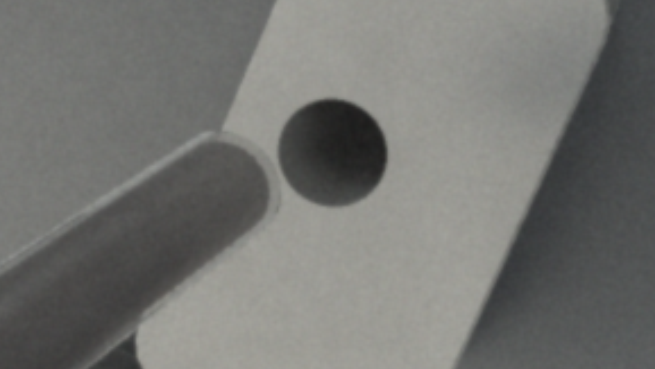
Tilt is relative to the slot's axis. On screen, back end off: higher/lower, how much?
Lower, 12°
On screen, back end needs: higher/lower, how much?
Higher, 12°
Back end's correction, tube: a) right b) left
a
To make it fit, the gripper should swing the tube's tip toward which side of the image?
Left
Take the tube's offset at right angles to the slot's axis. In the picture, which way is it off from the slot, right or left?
left
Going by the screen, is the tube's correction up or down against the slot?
The correction is down on the screen.
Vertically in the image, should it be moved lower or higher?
Lower
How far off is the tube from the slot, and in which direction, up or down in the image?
3 mm up
